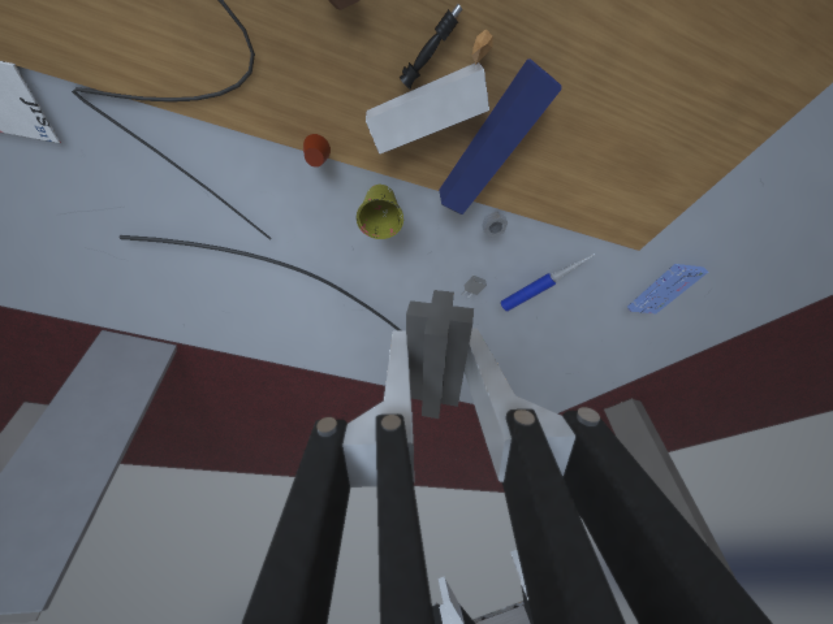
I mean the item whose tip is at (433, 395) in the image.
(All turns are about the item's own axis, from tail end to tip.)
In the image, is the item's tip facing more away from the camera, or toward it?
Away

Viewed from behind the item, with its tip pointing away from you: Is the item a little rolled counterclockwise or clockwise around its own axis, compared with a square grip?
Clockwise

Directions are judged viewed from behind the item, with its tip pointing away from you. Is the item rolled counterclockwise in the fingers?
No

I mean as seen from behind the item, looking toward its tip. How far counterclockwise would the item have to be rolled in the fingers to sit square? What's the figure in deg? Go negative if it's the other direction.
+14
